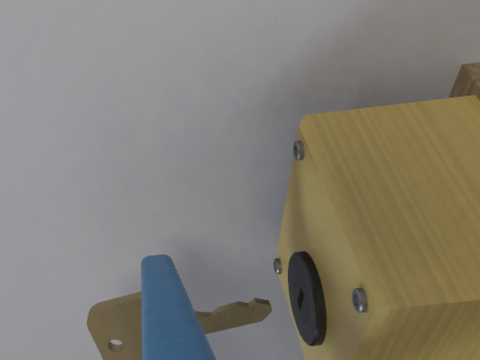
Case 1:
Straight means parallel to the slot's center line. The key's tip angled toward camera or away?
toward

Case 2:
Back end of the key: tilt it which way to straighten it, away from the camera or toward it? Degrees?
Toward the camera, 15.7°

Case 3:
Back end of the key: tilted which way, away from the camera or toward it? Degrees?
Away from the camera, 15.7°

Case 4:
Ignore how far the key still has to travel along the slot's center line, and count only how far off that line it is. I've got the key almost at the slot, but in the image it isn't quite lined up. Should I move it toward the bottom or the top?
top

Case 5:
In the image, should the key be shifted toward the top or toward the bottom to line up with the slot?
Toward the top

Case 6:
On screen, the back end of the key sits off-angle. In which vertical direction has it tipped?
Down
